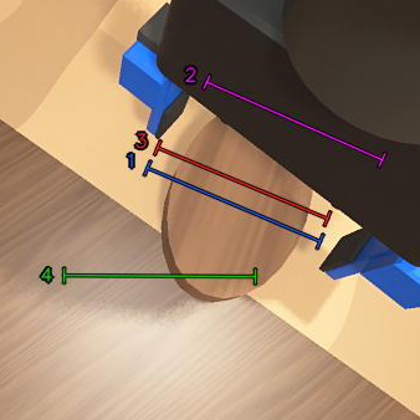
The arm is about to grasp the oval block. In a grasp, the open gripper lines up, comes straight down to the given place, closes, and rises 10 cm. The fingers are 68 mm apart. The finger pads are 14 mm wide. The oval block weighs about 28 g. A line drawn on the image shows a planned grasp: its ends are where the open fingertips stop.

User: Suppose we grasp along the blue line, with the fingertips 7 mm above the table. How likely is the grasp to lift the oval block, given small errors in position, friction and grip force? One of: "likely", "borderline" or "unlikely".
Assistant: likely
